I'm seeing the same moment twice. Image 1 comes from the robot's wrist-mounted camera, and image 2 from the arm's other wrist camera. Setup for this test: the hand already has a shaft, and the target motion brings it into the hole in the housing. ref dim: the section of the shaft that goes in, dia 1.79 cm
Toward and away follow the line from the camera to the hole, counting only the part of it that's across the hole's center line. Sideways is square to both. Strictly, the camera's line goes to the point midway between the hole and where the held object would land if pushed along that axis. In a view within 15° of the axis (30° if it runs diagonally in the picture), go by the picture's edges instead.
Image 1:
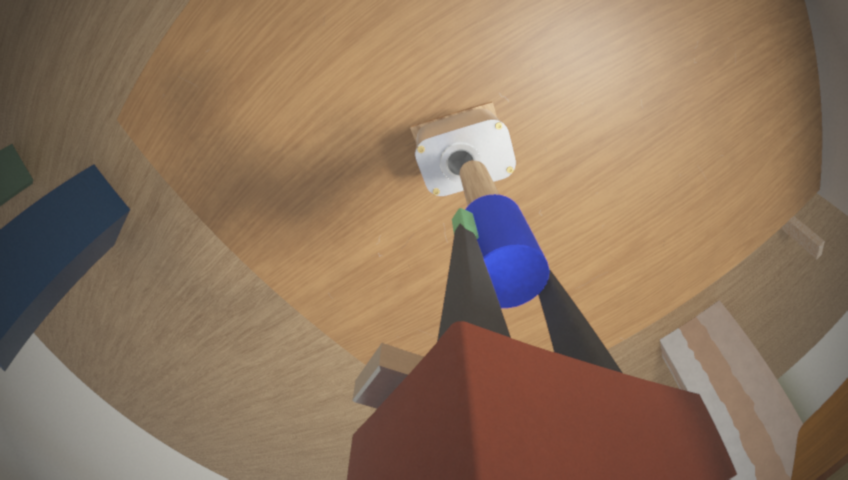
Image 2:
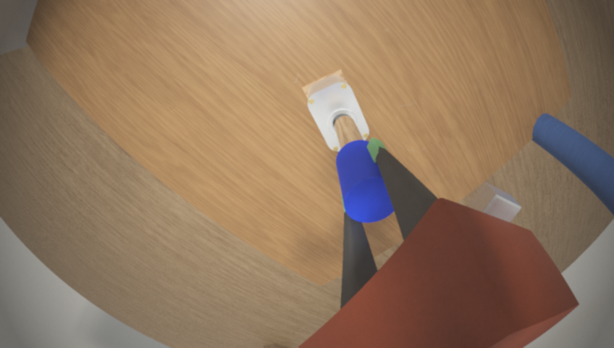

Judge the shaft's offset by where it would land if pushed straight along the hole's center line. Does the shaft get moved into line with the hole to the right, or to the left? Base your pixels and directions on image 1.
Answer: left
